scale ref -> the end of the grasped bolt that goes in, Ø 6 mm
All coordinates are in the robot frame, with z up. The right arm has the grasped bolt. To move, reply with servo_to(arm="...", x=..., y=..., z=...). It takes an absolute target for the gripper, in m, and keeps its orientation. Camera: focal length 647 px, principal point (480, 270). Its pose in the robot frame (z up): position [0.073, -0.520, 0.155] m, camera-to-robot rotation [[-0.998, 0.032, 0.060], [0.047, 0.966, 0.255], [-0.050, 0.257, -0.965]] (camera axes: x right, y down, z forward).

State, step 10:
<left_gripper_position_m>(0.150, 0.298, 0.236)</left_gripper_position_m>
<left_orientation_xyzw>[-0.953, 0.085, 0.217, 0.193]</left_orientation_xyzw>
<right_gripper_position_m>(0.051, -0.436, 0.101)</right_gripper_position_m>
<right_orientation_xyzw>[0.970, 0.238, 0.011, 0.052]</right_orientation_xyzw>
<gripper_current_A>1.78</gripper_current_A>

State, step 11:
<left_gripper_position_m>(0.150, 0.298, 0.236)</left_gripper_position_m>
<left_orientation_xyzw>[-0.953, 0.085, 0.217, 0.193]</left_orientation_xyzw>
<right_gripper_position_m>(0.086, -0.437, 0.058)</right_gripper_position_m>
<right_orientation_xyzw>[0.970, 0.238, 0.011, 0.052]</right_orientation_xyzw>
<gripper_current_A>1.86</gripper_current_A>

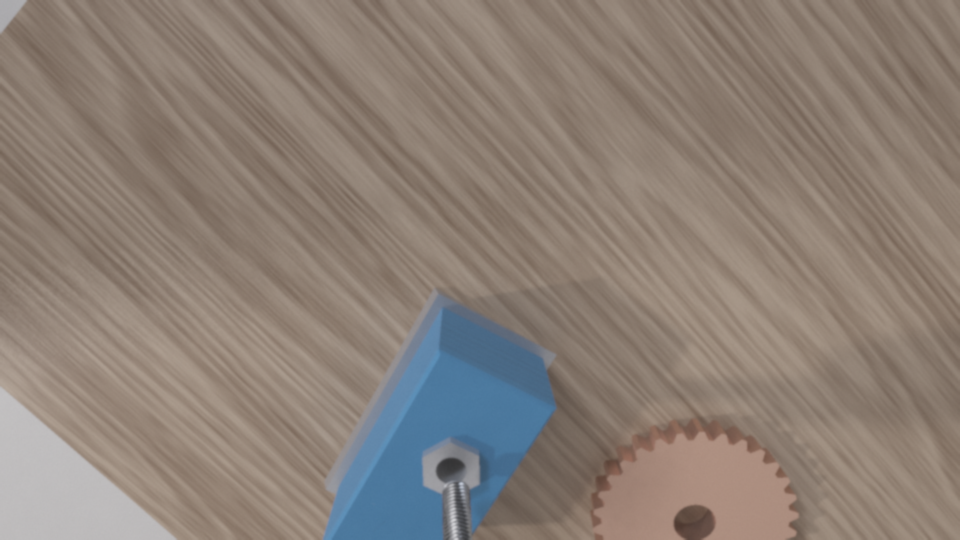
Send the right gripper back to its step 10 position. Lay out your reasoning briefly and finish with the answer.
Now at (0.086, -0.437, 0.058)
Move by (-0.035, 0.001, 0.043)
x: 0.086 - 0.035 = 0.051
y: -0.437 + 0.001 = -0.436
z: 0.058 + 0.043 = 0.101
Answer: servo_to(arm="right", x=0.051, y=-0.436, z=0.101)
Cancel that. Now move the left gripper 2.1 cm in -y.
servo_to(arm="left", x=0.150, y=0.277, z=0.236)
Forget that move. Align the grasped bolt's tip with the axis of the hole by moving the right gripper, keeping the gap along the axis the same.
servo_to(arm="right", x=0.087, y=-0.439, z=0.058)
